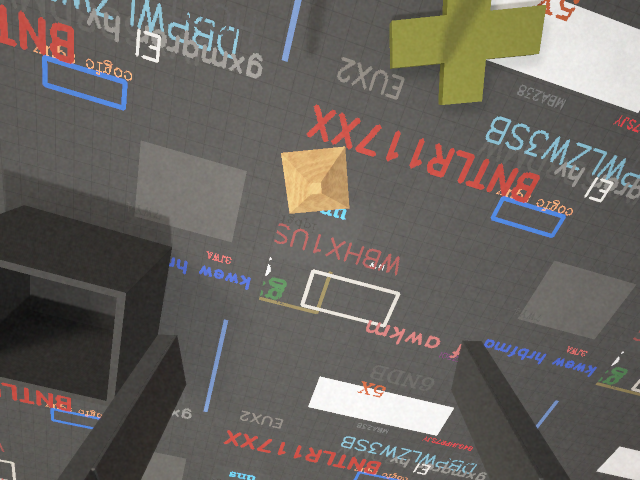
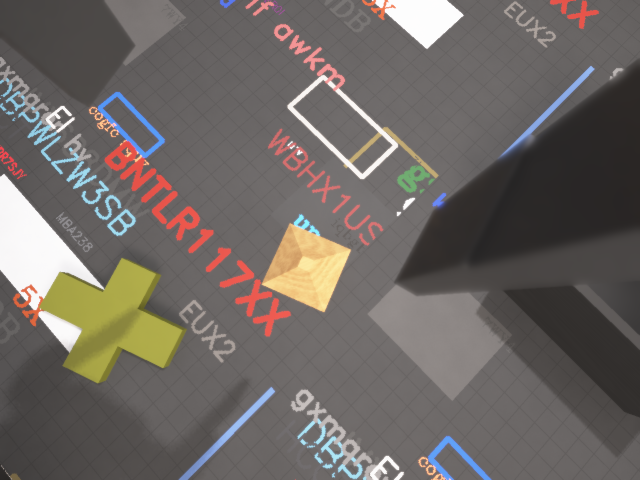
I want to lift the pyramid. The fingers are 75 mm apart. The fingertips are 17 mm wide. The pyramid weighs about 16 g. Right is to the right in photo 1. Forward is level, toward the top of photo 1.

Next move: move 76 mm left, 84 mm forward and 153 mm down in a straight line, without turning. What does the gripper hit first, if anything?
Nothing
